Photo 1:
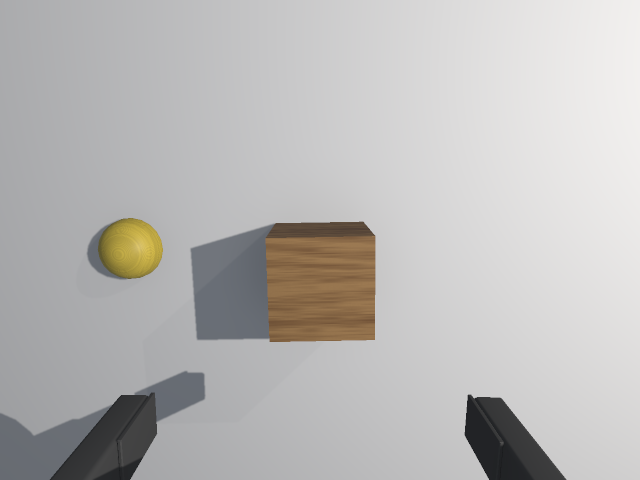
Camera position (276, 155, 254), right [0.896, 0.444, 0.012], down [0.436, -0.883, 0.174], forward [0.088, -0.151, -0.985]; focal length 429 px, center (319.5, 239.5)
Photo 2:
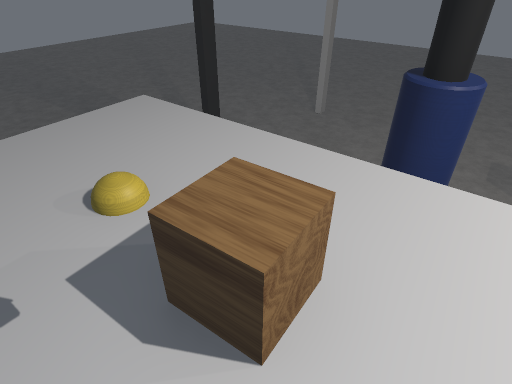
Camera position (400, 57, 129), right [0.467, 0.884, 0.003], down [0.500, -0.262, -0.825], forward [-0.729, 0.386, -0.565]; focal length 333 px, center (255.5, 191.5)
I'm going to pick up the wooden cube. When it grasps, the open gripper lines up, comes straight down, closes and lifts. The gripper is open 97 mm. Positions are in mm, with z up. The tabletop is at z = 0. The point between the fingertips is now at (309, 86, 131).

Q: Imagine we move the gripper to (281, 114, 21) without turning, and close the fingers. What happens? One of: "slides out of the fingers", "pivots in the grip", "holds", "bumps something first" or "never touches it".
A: holds

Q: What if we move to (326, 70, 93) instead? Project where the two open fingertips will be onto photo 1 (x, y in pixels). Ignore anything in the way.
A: (212, 407) and (450, 409)

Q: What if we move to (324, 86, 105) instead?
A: (217, 389) and (475, 390)

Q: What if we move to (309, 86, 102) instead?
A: (183, 369) and (439, 371)

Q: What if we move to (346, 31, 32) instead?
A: (242, 419) and (414, 420)

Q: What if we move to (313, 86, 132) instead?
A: (165, 420) and (478, 421)

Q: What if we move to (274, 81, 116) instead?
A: (70, 359) and (356, 361)

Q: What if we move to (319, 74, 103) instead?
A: (195, 407) and (448, 408)
